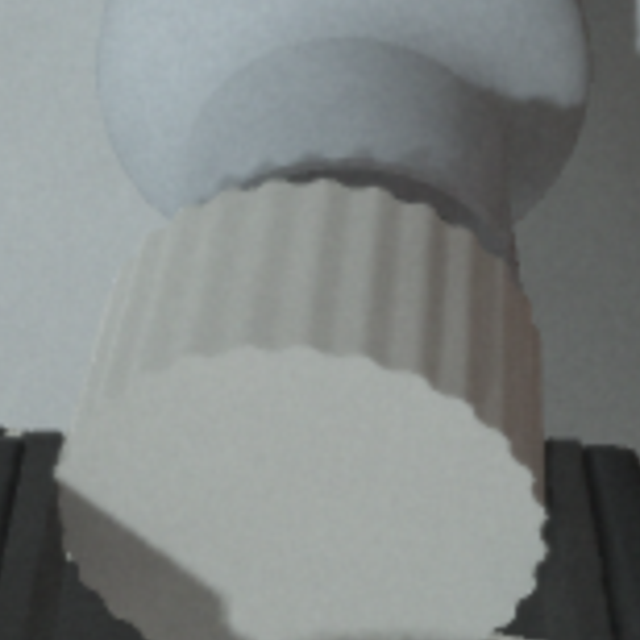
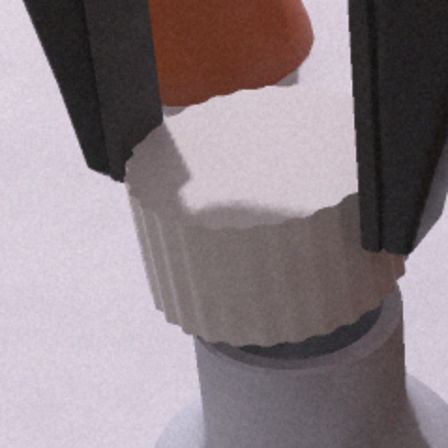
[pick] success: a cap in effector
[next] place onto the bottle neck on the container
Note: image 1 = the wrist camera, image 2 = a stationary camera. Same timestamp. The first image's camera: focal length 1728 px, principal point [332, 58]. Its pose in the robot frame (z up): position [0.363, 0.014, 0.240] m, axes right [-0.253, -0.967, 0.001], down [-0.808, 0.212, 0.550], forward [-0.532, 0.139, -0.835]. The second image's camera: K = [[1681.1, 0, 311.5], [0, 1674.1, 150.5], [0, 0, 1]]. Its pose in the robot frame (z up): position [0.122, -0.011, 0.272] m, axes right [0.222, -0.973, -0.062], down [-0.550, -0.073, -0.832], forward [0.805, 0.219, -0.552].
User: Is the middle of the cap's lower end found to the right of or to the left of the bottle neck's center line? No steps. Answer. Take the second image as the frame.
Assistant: left
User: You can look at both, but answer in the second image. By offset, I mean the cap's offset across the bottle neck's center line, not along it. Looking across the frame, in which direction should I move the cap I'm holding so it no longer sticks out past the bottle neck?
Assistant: To the right.
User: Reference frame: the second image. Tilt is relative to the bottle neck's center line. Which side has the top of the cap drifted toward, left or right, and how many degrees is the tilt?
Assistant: Left, 4.2°
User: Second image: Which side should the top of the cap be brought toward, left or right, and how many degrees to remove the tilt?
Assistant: Right, 4.2°
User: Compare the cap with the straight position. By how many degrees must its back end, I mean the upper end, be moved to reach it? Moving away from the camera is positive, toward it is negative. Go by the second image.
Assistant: -2.7°
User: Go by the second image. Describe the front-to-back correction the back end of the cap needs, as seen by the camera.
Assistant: Leaning toward the camera
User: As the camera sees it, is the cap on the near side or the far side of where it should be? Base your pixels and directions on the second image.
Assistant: the far side
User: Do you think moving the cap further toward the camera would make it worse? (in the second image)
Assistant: No
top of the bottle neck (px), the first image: [346, 302]
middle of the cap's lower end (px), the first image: [320, 355]
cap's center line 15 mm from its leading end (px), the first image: [299, 514]
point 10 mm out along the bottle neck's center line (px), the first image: [347, 397]
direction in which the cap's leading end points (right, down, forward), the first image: [0.09, -0.55, 0.83]
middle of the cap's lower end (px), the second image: [278, 265]
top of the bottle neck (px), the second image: [296, 302]
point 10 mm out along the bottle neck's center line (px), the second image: [290, 237]
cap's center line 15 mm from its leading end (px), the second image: [260, 162]
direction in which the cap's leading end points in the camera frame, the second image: [0.14, 0.85, 0.51]
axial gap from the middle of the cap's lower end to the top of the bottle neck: 5 mm
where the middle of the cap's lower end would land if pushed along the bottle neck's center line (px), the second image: [281, 300]
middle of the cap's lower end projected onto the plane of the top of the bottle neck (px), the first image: [320, 305]
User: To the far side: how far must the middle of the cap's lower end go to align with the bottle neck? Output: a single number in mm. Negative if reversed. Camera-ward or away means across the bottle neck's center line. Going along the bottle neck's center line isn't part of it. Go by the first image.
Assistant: 0
